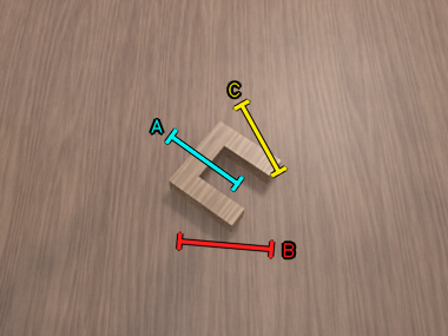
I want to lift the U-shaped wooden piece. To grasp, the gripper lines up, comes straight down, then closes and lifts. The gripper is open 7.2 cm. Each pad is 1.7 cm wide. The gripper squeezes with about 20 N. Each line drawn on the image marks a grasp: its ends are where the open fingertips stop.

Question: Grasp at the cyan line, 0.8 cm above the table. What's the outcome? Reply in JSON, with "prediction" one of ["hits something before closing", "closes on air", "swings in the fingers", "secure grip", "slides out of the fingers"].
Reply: {"prediction": "secure grip"}
